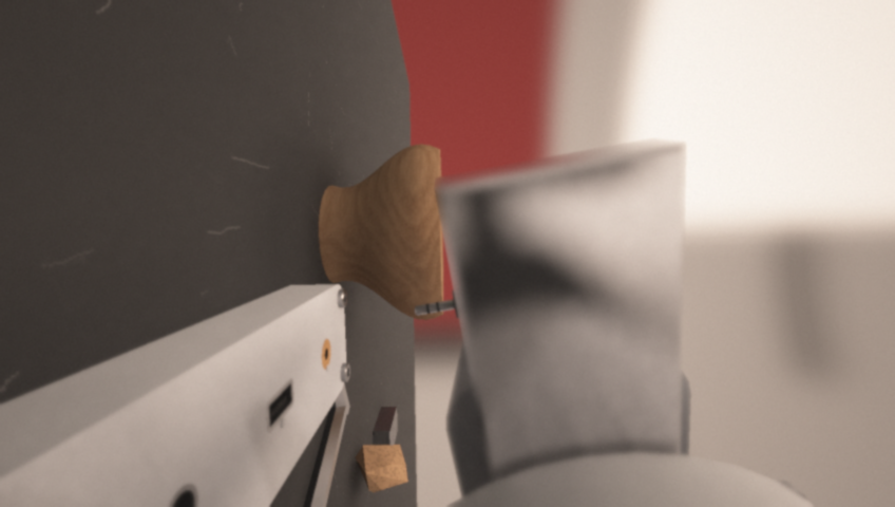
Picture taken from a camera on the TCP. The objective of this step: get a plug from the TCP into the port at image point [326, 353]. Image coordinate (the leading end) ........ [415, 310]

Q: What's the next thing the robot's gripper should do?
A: Swing the plug's tail end 8° toward the bottom of the picture and 5° to the far side, pivoting on its leading end. Move the plug 13.6 mm toward the bottom of the picture and 10.3 mm to the near side. Then slide it straight in.
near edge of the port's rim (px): [324, 354]
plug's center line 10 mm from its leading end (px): [443, 306]
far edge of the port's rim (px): [328, 353]
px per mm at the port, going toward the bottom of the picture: 3.2
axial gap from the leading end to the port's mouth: 27.5 mm
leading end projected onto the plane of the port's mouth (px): [336, 312]
